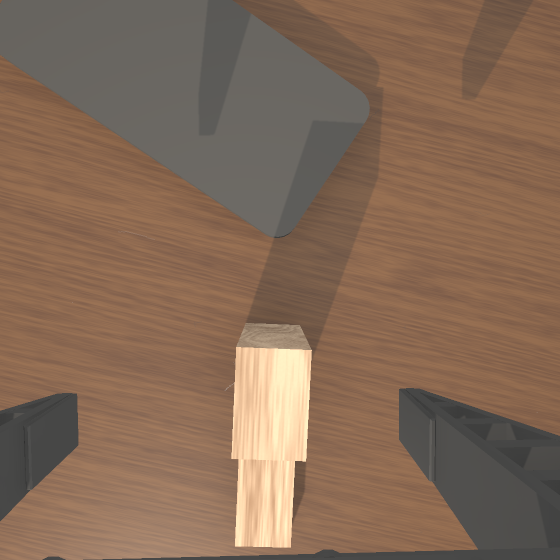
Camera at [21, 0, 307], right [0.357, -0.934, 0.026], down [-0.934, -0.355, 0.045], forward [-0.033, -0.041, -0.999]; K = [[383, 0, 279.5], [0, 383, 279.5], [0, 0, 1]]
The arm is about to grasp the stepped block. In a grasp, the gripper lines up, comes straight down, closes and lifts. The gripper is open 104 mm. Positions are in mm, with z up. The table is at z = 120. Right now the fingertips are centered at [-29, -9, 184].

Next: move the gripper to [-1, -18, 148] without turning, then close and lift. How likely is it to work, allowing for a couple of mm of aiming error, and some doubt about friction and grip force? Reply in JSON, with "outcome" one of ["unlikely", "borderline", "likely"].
{"outcome": "likely"}
